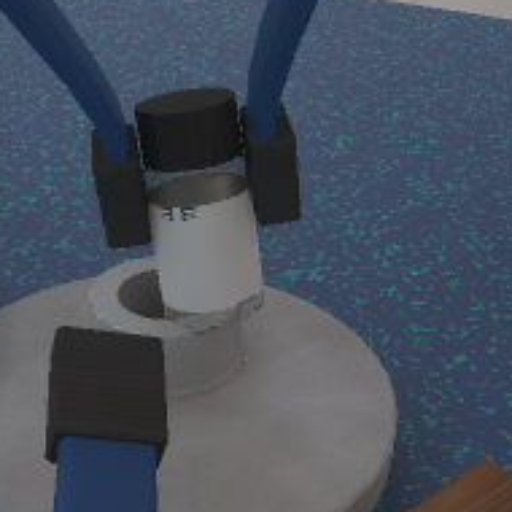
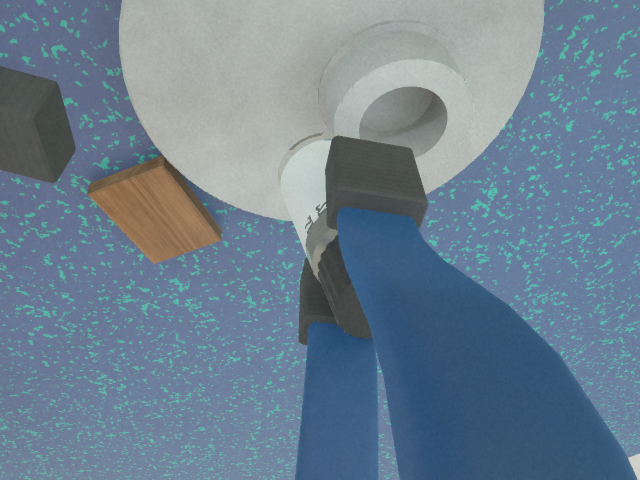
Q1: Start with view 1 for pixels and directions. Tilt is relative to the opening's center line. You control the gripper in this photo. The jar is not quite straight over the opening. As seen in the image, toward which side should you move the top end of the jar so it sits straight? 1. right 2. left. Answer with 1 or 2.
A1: 1
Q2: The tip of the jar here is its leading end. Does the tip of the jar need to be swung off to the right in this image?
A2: No.
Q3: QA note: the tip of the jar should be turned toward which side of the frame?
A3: Left
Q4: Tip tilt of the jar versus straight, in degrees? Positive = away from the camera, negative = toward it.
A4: -8°
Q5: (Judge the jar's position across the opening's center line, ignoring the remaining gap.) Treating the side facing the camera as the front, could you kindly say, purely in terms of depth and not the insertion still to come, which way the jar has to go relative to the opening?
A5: Toward the back
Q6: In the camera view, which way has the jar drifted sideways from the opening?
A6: To the right
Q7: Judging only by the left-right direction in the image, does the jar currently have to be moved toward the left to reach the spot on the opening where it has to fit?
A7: Yes
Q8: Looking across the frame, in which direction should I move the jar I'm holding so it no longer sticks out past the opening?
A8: To the left.
